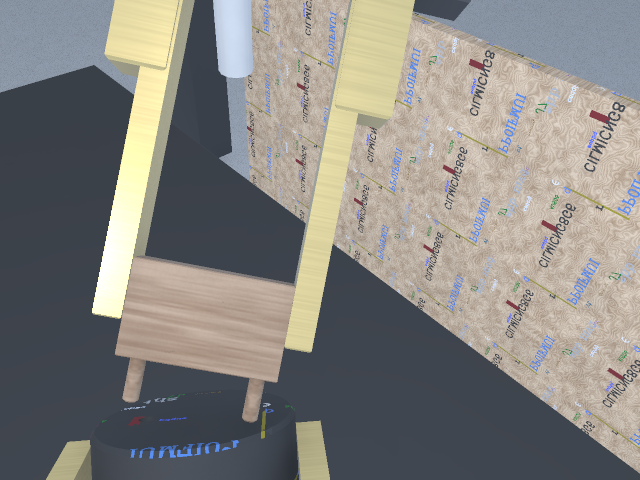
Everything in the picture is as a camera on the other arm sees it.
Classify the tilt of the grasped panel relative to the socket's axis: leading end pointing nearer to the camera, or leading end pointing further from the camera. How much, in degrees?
Further, 4°

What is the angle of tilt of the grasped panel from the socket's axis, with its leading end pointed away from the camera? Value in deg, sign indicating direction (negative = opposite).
4

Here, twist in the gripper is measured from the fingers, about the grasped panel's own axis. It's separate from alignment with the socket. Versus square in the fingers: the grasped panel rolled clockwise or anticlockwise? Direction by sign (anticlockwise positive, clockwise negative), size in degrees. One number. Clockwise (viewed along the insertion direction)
0

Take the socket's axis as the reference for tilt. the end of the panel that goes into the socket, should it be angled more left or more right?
right

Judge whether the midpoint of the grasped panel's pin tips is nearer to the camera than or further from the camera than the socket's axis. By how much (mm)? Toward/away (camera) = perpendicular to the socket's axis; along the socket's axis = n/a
Nearer, 15.5 mm

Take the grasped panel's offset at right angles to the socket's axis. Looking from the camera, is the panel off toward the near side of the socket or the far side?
Near side

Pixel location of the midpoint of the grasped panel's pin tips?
(190, 410)

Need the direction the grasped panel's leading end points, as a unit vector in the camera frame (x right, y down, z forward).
[-0.19, 0.98, 0.00]

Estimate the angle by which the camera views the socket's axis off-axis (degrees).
74°

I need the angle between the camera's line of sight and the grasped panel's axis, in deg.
70°

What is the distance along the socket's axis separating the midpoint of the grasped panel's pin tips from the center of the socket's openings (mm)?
6.4 mm

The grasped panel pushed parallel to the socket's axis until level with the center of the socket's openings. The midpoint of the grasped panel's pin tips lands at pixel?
(191, 429)

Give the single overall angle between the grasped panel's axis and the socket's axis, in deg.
14°
